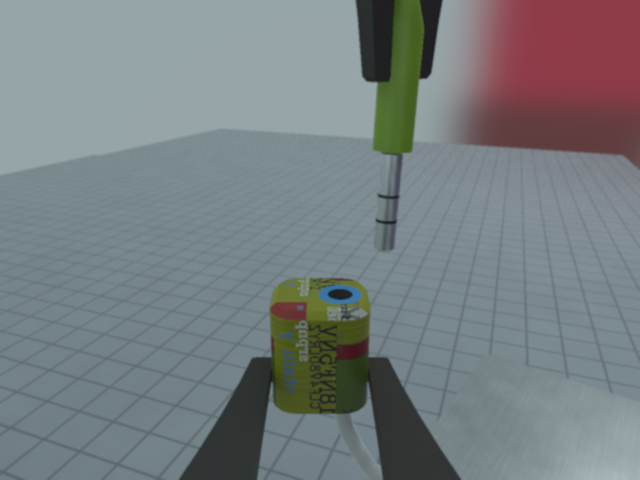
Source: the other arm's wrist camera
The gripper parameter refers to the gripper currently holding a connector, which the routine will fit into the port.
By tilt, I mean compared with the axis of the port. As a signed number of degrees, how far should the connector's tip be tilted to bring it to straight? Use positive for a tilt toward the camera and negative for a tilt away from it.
-2.6°
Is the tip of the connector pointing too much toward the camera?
Yes
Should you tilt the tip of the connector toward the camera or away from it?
away
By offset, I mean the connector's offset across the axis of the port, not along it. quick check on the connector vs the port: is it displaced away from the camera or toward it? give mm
away from the camera, 16.0 mm
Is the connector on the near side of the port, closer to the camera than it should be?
No
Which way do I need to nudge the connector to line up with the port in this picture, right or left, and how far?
Left, 12.3 mm
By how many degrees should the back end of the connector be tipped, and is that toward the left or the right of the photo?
2.1°, toward the left.
